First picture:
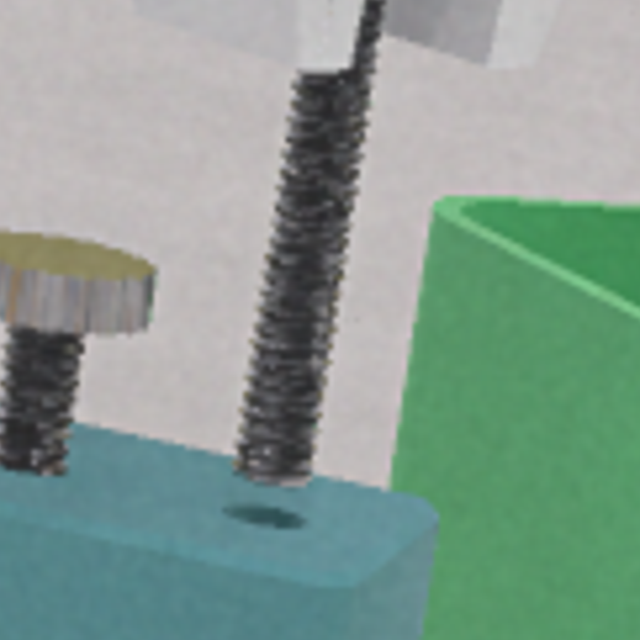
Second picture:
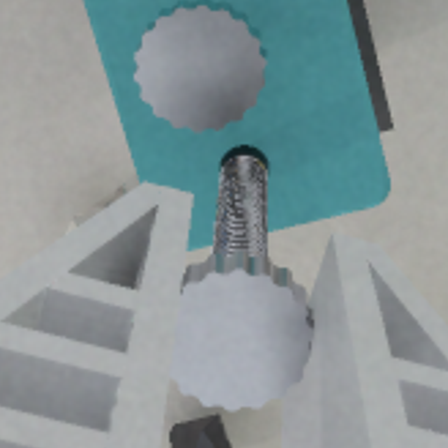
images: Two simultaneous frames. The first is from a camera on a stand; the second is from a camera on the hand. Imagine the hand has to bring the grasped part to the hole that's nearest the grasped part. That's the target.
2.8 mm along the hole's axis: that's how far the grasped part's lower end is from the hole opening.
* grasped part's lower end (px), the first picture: [271, 477]
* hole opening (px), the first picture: [265, 516]
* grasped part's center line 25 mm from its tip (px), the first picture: [325, 131]
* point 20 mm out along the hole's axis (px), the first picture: [308, 239]
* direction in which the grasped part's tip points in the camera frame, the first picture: [-0.15, 0.98, 0.10]
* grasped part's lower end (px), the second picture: [244, 176]
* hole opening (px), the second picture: [244, 168]
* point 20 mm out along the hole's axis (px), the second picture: [241, 234]
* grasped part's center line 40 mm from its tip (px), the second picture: [235, 334]
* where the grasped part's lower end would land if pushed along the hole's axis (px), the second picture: [244, 168]
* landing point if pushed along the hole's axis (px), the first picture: [265, 516]
